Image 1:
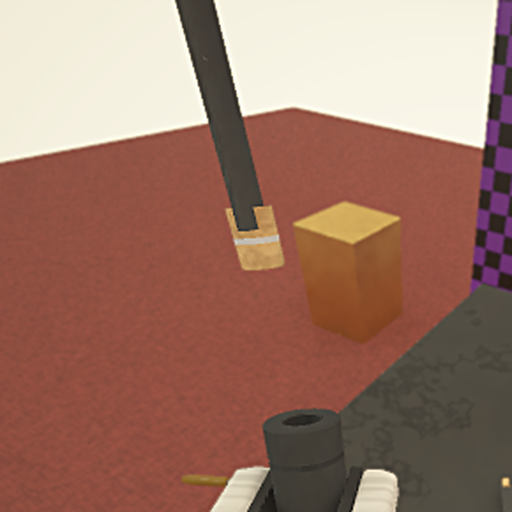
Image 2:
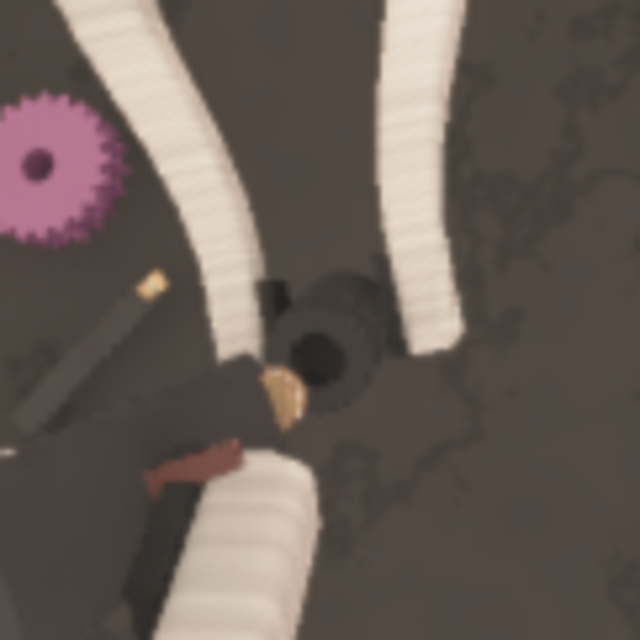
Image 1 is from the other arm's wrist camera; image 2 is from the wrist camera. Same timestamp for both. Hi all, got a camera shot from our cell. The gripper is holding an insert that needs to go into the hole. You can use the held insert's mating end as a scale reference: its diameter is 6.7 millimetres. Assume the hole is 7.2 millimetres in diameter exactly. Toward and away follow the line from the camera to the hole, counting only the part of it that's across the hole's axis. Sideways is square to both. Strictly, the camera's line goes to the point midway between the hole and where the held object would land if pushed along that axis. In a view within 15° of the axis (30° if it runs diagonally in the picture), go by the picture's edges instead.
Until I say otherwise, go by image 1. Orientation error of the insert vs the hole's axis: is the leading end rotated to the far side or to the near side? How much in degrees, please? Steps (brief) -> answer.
If it were straight, the insert would be seen about 90° from end-on
It's seen about 83° from end-on
Its back end leans 90 - 83 = 7° to the near side, so its leading end points to the far side
Answer: Far side, 7 degrees

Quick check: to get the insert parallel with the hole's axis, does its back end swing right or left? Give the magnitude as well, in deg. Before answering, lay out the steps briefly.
Leading end at [264, 266]
30 mm back along its center line: [202, 28]
If it were straight, that would be at [229, 41]
The difference has a component of 24.4 px left
At about 8.28 px/mm, that's 24.4 / 8.28 = 2.9 mm
Its back end leans asin(2.9 / 30) = 6° that way, so its leading end points right
Answer: Right, 6 degrees

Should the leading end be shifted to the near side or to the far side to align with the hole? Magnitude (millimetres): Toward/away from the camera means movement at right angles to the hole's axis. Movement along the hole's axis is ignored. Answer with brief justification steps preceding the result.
Image 1: leading end at [264, 266], hole at [302, 419]
Image 2: leading end at [275, 398], hole at [316, 361]
Let g be the gap along the axis, d the offset away from image 1's camera, and s the offset to the right in image 1
s ≈ -2.6 mm
In image 1 it looks 25.7 mm out along the axis: 0.95 g + 0.31 d = 25.7
In image 2 it looks -1.4 mm across the axis (right is positive): 0.94 d - 0.35 s = -1.4
Solving: g = 27.9 mm, d = -2.5 mm
Answer: Far side, 2.5 mm
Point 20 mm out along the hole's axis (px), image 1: [287, 313]
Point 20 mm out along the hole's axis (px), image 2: [284, 407]
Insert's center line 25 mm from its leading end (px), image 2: [215, 436]
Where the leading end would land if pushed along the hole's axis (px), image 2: [321, 334]
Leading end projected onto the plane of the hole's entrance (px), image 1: [288, 424]

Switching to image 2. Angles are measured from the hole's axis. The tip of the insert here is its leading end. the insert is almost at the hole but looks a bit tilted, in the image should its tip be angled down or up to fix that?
its tip should be angled up.

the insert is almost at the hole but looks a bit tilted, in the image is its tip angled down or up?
its tip is angled down.
